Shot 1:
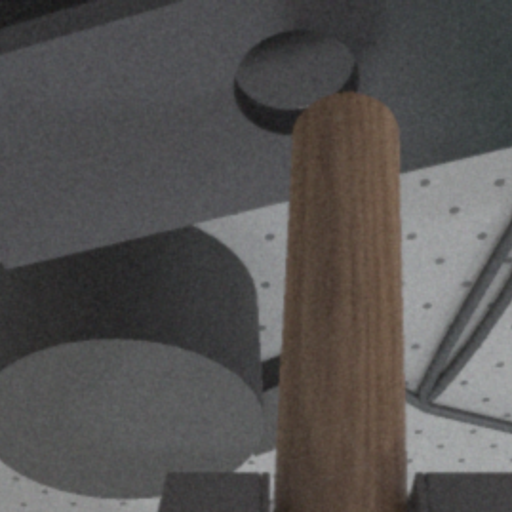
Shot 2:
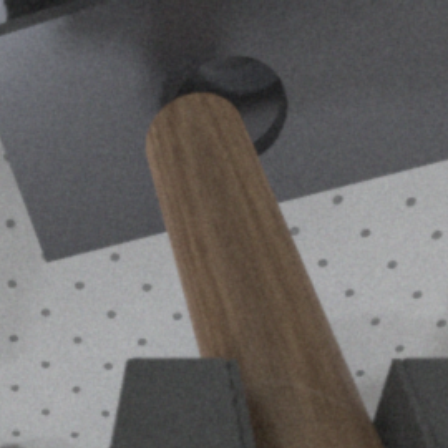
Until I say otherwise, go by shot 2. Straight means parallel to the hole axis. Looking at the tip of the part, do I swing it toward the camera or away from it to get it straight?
Away
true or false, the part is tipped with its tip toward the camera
true
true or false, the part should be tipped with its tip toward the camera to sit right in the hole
false
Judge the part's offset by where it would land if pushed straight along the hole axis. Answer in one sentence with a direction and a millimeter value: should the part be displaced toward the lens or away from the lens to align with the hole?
It should be displaced 2 mm away from the lens.
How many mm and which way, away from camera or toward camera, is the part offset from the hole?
2 mm toward the camera.
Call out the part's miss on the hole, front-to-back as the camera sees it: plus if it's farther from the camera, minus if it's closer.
-2 mm
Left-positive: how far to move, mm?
-6 mm
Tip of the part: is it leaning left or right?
Left.
